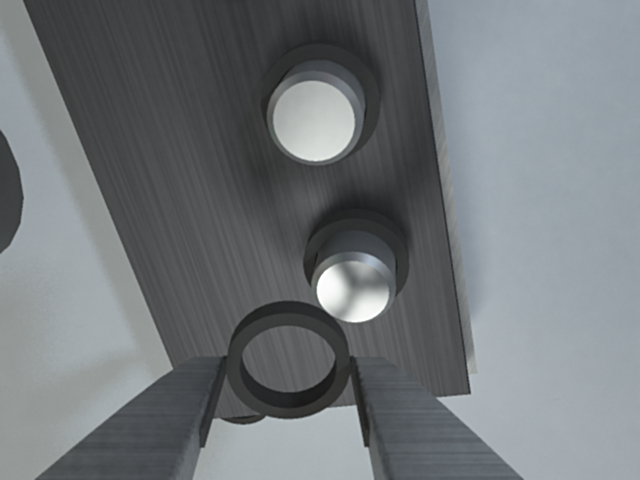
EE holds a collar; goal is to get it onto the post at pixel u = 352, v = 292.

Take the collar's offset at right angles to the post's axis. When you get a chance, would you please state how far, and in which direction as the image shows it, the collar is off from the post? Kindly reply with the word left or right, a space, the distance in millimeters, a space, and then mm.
left 14 mm
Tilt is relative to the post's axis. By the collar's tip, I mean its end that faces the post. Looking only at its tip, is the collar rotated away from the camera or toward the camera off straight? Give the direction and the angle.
Away from the camera, 7°
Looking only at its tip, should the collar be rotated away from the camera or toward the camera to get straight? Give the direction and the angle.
Toward the camera, 7°
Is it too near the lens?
No
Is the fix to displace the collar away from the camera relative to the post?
No
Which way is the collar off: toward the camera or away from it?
Away from the camera, 12 mm.
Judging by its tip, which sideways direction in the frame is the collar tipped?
Left
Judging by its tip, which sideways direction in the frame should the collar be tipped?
Right
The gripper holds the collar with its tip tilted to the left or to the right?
The tip is tilted to the left.
